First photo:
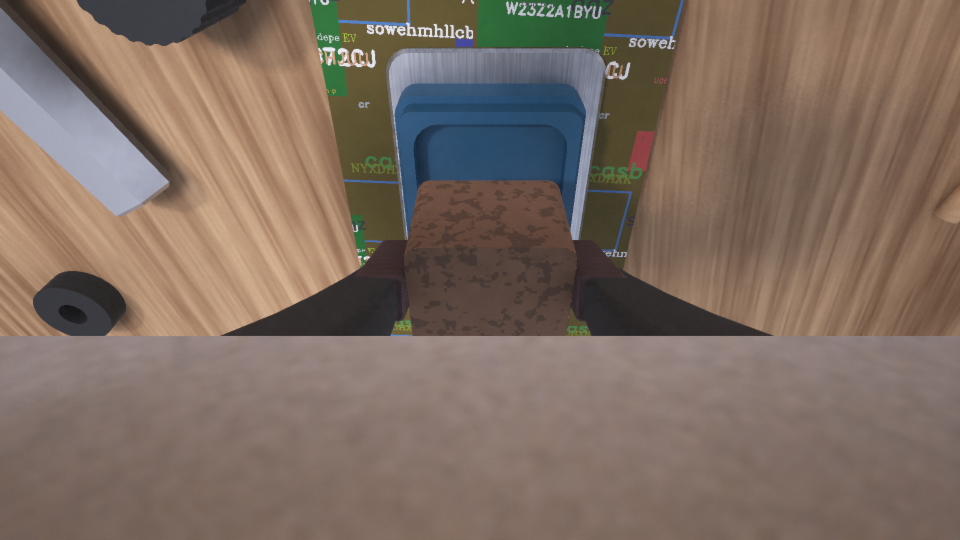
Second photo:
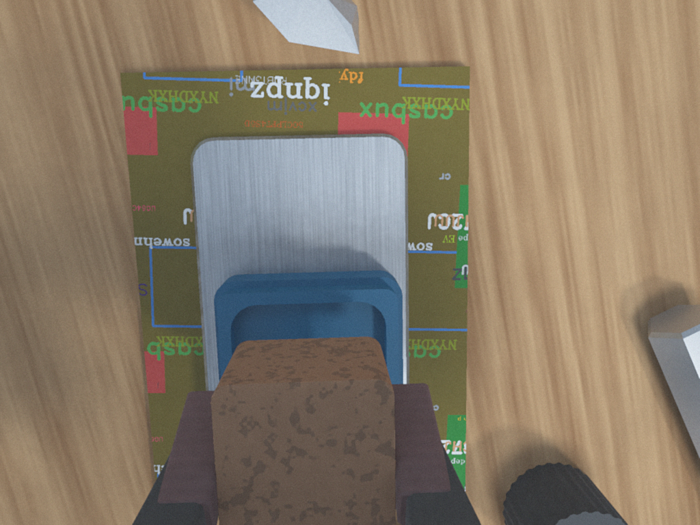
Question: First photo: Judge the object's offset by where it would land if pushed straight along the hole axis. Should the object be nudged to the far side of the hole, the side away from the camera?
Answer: No
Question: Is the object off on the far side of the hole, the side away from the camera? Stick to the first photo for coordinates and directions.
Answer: Yes
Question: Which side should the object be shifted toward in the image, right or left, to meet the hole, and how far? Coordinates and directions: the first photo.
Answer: Right, 0.8 mm
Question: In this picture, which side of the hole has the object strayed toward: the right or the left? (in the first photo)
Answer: It has strayed toward the left.
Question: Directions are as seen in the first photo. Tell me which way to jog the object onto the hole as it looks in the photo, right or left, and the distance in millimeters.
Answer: Right, 0.8 millimeters
